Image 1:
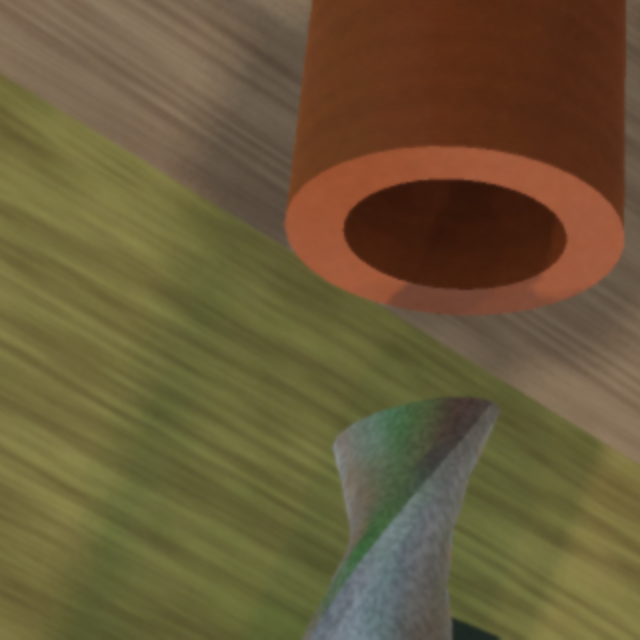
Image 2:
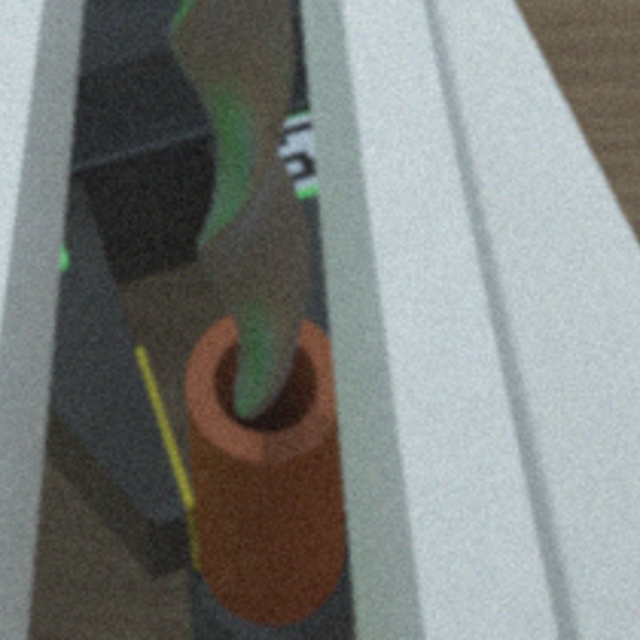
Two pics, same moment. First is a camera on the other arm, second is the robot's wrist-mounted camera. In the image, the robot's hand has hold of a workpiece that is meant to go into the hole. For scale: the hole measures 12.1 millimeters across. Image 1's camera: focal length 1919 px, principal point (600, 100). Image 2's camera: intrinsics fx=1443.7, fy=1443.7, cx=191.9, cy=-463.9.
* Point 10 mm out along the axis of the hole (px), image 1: (444, 406)
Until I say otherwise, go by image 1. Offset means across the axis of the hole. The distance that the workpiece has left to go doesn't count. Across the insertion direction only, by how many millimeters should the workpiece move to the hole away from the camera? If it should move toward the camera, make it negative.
-4.5 mm
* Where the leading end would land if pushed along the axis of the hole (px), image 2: (266, 421)
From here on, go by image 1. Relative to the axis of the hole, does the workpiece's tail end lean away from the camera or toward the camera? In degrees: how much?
Toward, 1°
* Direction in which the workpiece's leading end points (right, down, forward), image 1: [0.05, -0.82, 0.57]
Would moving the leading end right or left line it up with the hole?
Right
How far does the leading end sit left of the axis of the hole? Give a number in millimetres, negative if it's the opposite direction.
1.5
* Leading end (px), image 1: (414, 429)
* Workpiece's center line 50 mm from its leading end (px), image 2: (230, 27)
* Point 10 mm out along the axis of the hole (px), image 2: (263, 324)
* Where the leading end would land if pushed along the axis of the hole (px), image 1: (425, 274)
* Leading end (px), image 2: (264, 368)
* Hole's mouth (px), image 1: (455, 236)
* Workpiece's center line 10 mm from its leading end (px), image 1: (392, 612)
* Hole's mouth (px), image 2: (265, 381)
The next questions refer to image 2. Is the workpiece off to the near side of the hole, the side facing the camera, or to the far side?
near
